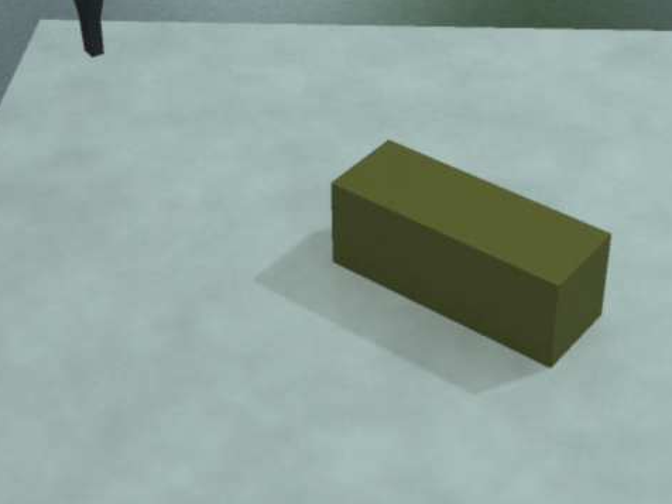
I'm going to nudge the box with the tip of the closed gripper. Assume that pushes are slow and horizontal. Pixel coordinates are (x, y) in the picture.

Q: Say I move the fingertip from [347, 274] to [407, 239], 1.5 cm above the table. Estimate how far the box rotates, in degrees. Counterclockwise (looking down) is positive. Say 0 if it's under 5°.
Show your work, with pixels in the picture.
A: In the picture, it goes mostly right.
The center of mass is at [465, 248]. Projected to the push's height, it's at [464, 270].
The push's line passes above the center of mass.
Pushing right, above the center of mass, turns it clockwise.
Answer: -22
